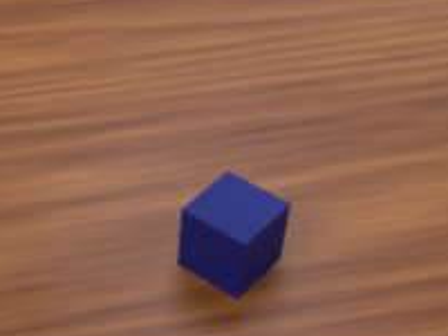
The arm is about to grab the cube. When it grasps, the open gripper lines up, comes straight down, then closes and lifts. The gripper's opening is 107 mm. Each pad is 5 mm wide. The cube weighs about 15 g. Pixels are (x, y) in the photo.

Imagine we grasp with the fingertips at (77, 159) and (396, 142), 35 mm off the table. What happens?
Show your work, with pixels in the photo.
Way in: clear.
Between the pads: nothing. They close 10 mm short of it.
Answer: The fingers miss it, and close on air.
